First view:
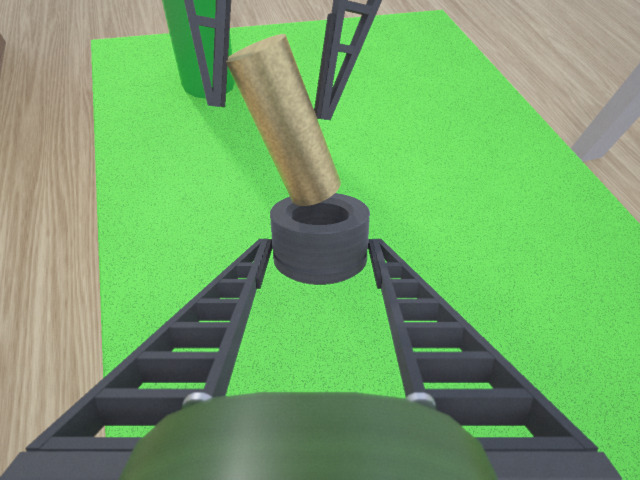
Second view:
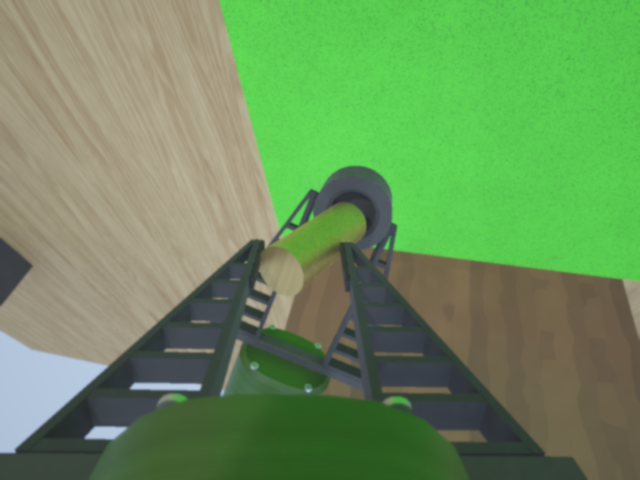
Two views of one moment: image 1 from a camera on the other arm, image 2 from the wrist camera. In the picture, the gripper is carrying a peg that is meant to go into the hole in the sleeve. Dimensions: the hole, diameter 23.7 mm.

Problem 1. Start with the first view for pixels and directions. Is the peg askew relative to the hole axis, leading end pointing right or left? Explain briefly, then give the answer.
Leading end at (315,189)
50 mm back along its center line: (261,62)
If it were straight, that would be at (313,49)
The difference has a component of 51.6 px left
At about 3.06 px/mm, that's 51.6 / 3.06 = 16.9 mm
Its back end leans asin(16.9 / 50) = 20° that way, so its leading end points right
Final answer: right

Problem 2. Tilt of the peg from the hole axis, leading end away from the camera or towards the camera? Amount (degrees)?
9° away
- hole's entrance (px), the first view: (320,209)
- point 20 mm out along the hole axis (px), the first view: (319,162)
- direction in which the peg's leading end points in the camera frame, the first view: [0.33, 0.75, 0.57]
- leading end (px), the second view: (346,222)
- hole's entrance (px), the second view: (352,215)
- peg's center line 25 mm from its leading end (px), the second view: (320,242)
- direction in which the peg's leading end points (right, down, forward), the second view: [0.50, -0.37, 0.79]
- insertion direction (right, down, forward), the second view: [0.15, -0.40, 0.90]
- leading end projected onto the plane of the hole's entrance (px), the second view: (348,215)
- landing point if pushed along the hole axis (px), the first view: (316,211)

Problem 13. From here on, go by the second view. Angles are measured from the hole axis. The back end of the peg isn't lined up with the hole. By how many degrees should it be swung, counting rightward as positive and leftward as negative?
+21°

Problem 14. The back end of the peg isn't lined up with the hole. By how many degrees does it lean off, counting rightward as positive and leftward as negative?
-21°
